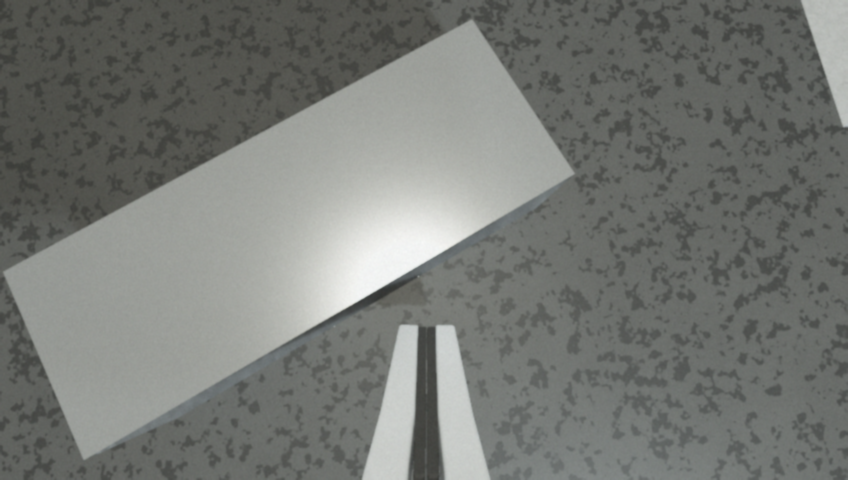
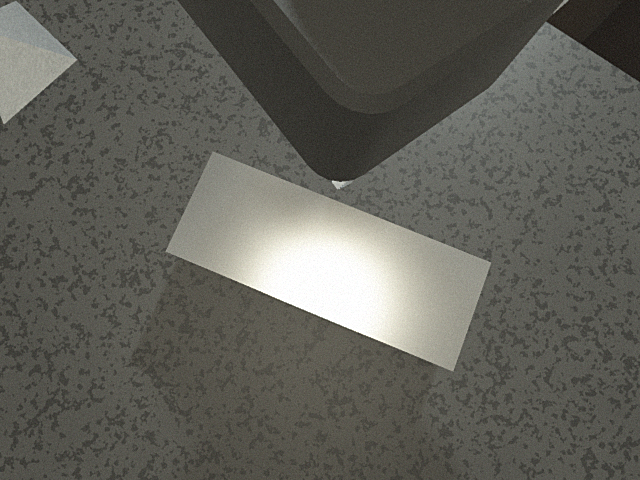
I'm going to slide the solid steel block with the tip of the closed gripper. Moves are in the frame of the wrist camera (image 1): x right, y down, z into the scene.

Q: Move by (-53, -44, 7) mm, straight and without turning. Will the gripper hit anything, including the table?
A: Yes.

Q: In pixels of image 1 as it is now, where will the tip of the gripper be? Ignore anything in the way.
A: (227, 168)

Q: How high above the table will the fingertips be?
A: 13 mm

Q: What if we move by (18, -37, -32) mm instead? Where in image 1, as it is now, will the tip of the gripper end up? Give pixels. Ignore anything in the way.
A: (535, 167)

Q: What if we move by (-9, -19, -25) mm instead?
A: (380, 270)
